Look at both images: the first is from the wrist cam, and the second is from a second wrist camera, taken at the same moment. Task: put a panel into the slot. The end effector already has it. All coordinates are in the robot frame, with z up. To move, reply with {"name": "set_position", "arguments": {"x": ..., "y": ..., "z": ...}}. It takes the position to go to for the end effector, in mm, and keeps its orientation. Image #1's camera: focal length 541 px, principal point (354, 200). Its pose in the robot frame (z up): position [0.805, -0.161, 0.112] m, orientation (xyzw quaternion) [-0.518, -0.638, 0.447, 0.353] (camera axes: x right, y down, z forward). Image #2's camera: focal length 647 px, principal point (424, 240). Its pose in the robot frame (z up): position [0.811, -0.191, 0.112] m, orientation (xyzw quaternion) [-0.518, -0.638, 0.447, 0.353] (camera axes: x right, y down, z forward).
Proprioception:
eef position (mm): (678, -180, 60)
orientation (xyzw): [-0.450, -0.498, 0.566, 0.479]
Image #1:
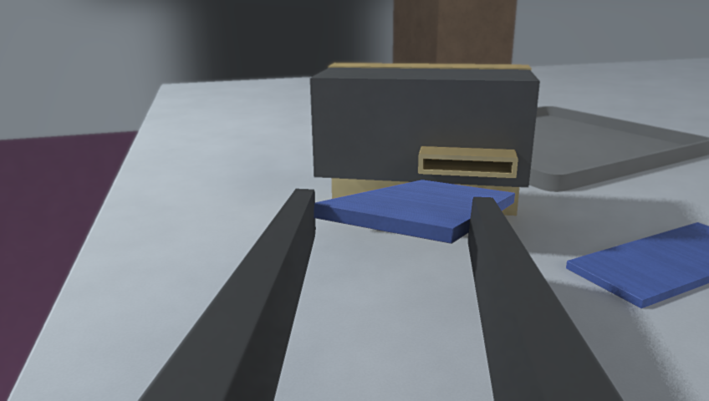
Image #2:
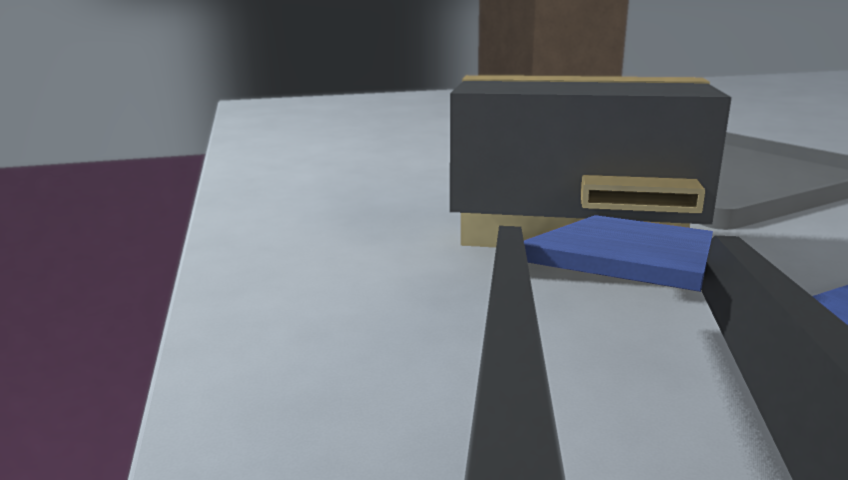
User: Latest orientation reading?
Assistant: [-0.450, -0.498, 0.566, 0.479]
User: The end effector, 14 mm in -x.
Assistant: {"name": "set_position", "arguments": {"x": 664, "y": -180, "z": 60}}
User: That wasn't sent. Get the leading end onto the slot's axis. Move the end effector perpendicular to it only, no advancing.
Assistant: {"name": "set_position", "arguments": {"x": 678, "y": -180, "z": 62}}
